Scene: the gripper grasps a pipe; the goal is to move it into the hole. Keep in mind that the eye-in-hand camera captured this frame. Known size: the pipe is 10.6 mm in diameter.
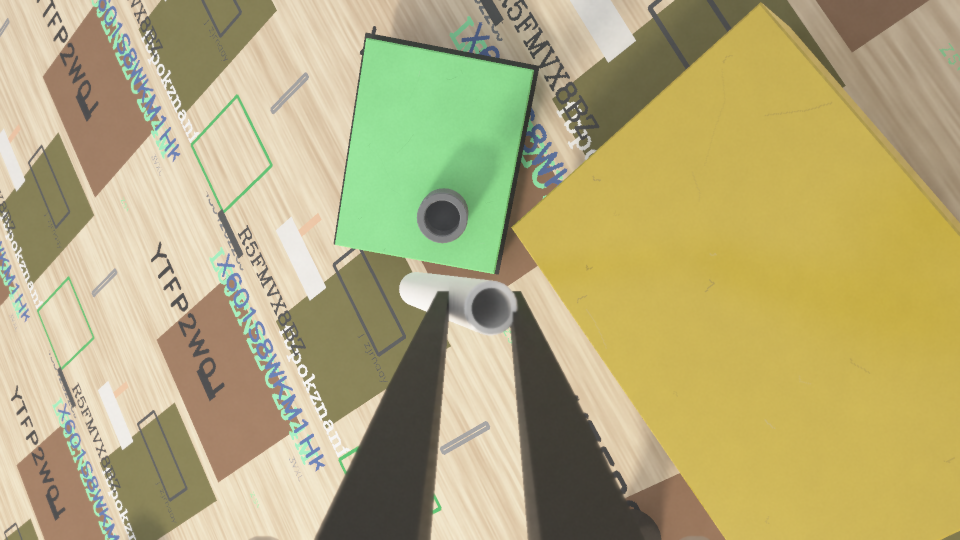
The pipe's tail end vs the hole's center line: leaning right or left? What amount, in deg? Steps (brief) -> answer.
Tip at [416, 288]
50 mm back along its center line: [445, 296]
If it were straight, that would be at [401, 333]
The difference has a component of 43.9 px right
At about 3.97 px/mm, that's 43.9 / 3.97 = 11.1 mm
Its tail end leans asin(11.1 / 50) = 13° that way, so its tip points left
Answer: Right, 13 degrees
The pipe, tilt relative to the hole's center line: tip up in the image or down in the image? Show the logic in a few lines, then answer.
Tip at [416, 288]
50 mm back along its center line: [445, 296]
If it were straight, that would be at [401, 333]
The difference has a component of 35.4 px up in the image
At about 3.84 px/mm, that's 35.4 / 3.84 = 9.2 mm
Its tail end leans asin(9.2 / 50) = 11° that way, so its tip points down in the image
Answer: Down
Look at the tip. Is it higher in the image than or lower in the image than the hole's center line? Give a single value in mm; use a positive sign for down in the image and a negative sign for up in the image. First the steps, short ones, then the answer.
Tip at [416, 288], hole at [442, 218]
Gap along the axis ≈ 21.9 mm
Pushed straight in, it lands at [421, 274]
Its miss has a component of 56.1 px down in the image
Scale that way ≈ 2.93 px/mm
Offset = 56.1 / 2.93 = 19.1 mm
Answer: 19.1
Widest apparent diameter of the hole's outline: 36 px
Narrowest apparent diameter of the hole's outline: 35 px
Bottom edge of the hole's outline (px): [442, 235]
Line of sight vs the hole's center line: 9 degrees
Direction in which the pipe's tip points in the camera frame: [-0.22, -0.02, 0.97]
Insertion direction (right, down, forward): [0.00, -0.21, 0.98]
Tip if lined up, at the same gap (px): [439, 228]
